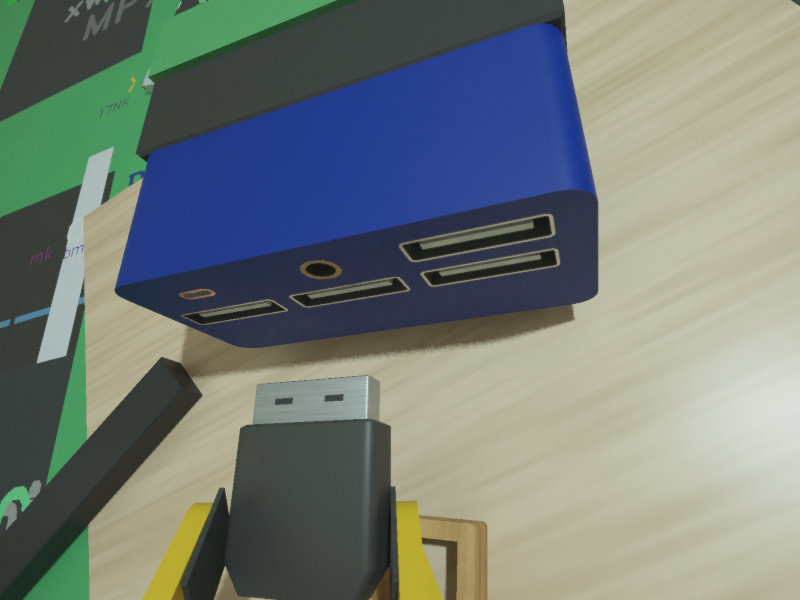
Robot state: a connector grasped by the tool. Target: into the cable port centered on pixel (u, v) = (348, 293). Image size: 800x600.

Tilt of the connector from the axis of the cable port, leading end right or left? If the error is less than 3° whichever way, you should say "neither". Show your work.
Leading end at [317, 382]
30 mm back along its center line: [308, 522]
If it were straight, that would be at [308, 522]
The difference has a component of 0.6 px left
At about 4.8 px/mm, that's 0.6 / 4.8 = 0.1 mm
Its back end leans asin(0.1 / 30) = 0° that way
Answer: neither

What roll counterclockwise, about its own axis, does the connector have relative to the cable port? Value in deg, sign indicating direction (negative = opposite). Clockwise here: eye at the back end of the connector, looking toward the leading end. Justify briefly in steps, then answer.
Across its leading end, its midline runs from [264, 386] to [374, 377]
Matched to the cable port, that would run from [265, 387] to [374, 377]
So it's rolled about 1° clockwise
Answer: -1

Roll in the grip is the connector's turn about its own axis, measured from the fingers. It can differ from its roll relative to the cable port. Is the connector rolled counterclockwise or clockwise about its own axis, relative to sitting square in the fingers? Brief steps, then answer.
Across its leading end, its midline runs from [264, 386] to [374, 377]
Square in the fingers, that would run from [254, 381] to [379, 383]
So it's rolled about 22° counterclockwise
Answer: counterclockwise

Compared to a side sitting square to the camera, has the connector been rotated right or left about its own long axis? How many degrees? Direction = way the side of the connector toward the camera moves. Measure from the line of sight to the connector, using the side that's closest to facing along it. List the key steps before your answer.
Across its leading end, its midline runs from [264, 386] to [374, 377]
Square to the camera, that would run from [253, 380] to [379, 384]
So it's rolled about 30° left
Answer: left, 30°
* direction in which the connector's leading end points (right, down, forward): [0.00, -0.93, 0.37]
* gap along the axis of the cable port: 23.5 mm
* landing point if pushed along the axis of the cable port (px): [323, 291]
